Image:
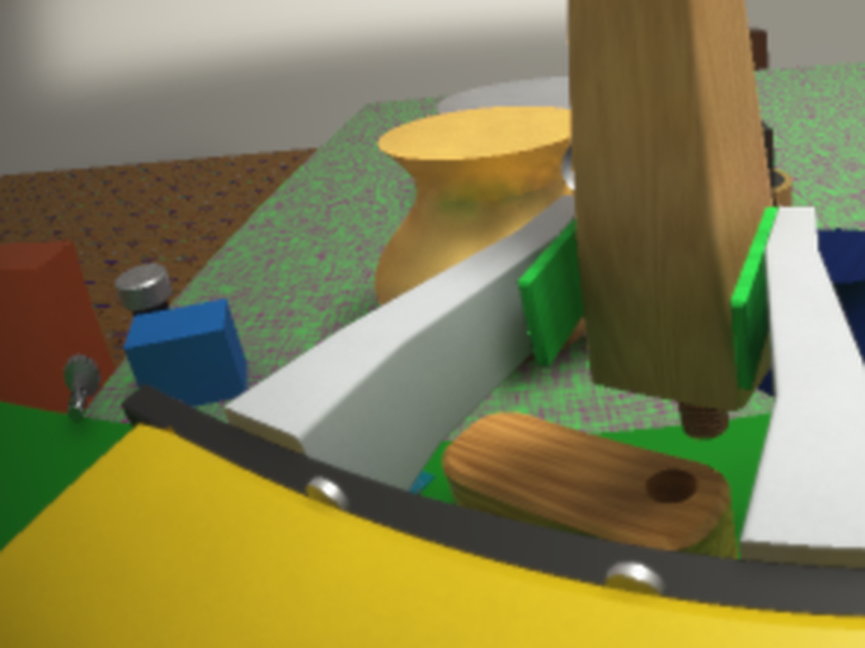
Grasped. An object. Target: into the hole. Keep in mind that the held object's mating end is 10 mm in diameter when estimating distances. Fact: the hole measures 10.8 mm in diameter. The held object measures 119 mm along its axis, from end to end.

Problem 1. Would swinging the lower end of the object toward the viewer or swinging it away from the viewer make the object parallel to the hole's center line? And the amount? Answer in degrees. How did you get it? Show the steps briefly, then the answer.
If it were straight, the object would be seen about 53° from end-on
It's seen about 53° from end-on
Its upper end leans 53 - 53 = 0°
=> 0°

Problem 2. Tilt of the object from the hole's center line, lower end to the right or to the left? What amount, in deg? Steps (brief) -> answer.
Lower end at (705, 426)
50 mm back along its center line: (676, 199)
If it were straight, that would be at (685, 199)
The difference has a component of 9.3 px to the left
At about 5.62 px/mm, that's 9.3 / 5.62 = 1.7 mm
Its upper end leans asin(1.7 / 50) = 2° that way, so its lower end points to the right
=> 2° right

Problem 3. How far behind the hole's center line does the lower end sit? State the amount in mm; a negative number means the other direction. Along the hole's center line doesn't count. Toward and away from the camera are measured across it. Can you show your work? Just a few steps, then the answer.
Lower end at (705, 426), hole at (671, 485)
Gap along the axis ≈ 9.2 mm
Pushed straight in, it lands at (709, 459)
Its miss has a component of 22.5 px away from the viewer
Scale that way ≈ 3.07 px/mm
Offset = 22.5 / 3.07 = 7.3 mm
=> 7.3

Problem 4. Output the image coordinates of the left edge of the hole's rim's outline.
(644, 488)

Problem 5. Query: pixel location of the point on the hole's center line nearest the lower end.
(666, 452)
